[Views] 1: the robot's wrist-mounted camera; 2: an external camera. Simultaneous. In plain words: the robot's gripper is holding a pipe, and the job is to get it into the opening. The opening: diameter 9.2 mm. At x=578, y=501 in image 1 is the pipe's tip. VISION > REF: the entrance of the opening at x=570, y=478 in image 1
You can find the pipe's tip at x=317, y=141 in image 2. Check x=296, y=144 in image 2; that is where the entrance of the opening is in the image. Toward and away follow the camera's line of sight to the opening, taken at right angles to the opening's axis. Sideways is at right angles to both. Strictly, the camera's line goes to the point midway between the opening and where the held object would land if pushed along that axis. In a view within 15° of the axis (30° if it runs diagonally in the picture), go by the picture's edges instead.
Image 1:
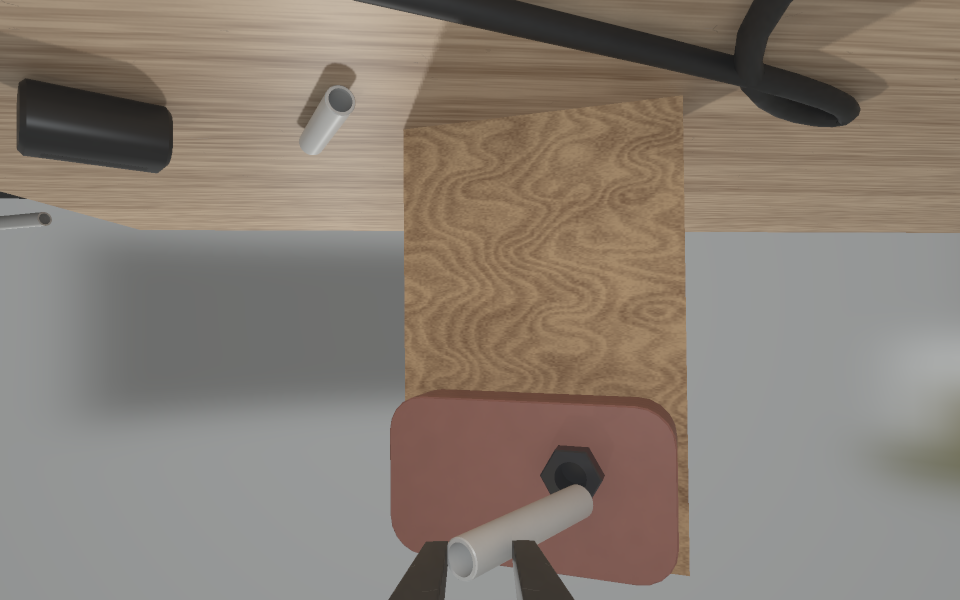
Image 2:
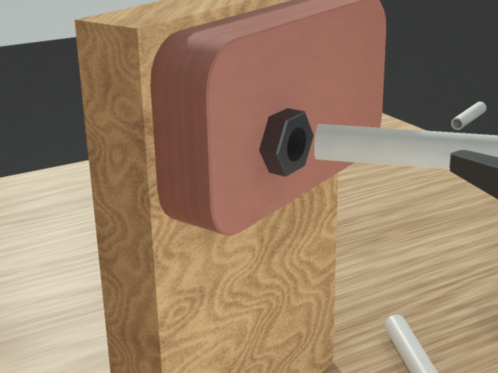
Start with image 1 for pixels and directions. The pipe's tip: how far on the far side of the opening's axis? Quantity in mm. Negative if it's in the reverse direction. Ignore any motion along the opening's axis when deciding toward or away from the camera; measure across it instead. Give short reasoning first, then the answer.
Image 1: tip at x=578, y=501, opening at x=570, y=478
Image 2: tip at x=317, y=141, opening at x=296, y=144
Let g be the gap along the axis, d the offset away from image 1's camera, and s the offset to the right in image 1
s ≈ 4.7 mm
In image 1 it looks 3.8 mm out along the axis: 0.33 g + 0.94 d - 0.04 s = 3.8
In image 2 it looks 4.8 mm out along the axis: 0.86 g + 0.05 d - 0.51 s = 4.8
Solving: g = 8.3 mm, d = 1.3 mm
Answer: 1.3

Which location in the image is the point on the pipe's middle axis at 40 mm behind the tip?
x=479, y=550

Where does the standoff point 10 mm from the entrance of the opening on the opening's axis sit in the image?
x=563, y=489

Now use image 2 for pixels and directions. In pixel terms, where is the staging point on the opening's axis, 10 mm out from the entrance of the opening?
x=330, y=151

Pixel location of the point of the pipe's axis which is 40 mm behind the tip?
x=485, y=153

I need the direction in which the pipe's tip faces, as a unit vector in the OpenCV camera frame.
[-0.97, -0.08, 0.23]

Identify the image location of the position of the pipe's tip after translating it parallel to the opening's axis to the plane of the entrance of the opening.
x=289, y=135

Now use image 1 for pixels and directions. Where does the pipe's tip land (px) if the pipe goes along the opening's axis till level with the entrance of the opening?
x=583, y=491

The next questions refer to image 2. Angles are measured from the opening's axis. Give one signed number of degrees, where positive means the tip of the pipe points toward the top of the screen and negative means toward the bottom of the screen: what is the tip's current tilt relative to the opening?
-8

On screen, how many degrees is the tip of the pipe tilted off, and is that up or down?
8°, down
